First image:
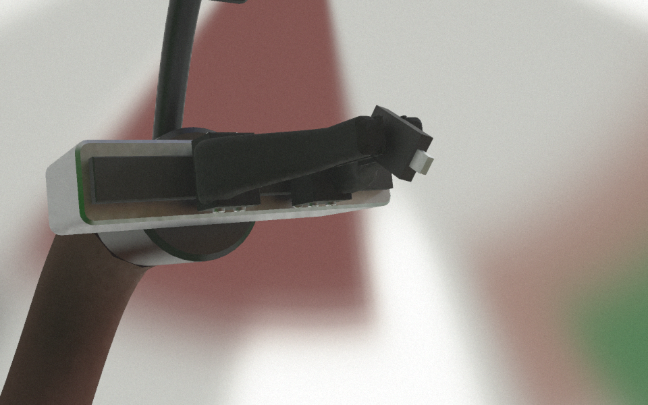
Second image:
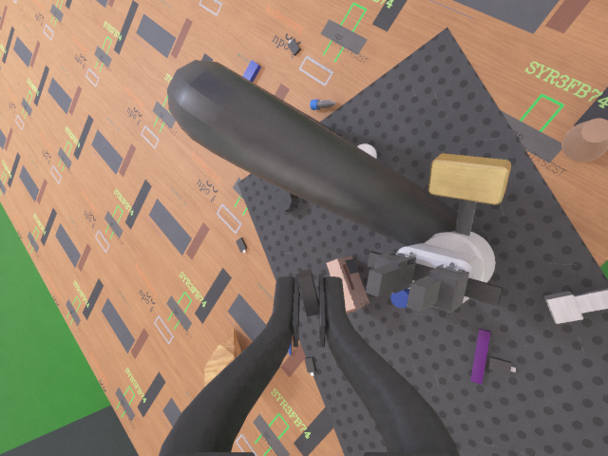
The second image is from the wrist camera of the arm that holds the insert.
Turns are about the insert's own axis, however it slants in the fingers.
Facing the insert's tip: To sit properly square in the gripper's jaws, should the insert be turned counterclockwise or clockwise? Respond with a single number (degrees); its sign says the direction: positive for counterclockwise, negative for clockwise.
14
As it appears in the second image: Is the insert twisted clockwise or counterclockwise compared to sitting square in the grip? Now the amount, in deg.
Counterclockwise, 14°
